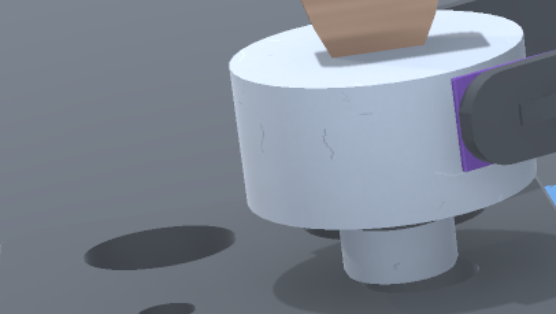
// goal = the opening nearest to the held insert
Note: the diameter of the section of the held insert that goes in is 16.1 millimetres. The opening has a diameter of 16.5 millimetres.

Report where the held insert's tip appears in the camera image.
(401, 266)
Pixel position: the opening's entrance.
(420, 275)
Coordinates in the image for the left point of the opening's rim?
(361, 282)
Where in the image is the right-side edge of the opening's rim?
(479, 267)
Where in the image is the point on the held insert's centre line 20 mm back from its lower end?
(385, 128)
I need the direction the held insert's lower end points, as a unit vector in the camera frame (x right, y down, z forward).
[0.11, 0.93, 0.34]
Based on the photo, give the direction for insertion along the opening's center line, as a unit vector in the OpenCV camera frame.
[0.12, 0.95, 0.30]
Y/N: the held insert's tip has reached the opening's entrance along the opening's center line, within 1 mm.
Yes
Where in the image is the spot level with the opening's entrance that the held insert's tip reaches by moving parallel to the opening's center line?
(401, 269)
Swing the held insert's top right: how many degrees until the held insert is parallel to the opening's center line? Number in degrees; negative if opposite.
-1
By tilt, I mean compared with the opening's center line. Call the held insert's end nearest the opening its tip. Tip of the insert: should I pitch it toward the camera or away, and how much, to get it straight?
Toward, 2°
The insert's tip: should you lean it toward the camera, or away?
toward
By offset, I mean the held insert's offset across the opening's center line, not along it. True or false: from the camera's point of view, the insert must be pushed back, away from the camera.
False
